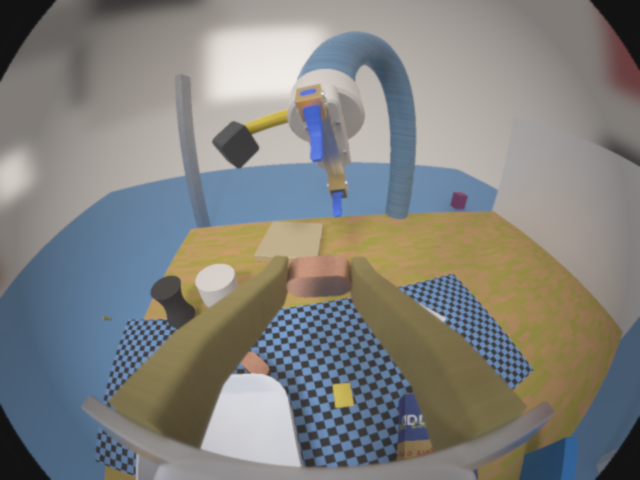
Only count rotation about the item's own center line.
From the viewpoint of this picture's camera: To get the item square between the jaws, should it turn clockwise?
Yes

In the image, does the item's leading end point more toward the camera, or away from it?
Away

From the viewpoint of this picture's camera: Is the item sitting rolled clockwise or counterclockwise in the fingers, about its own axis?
Counterclockwise
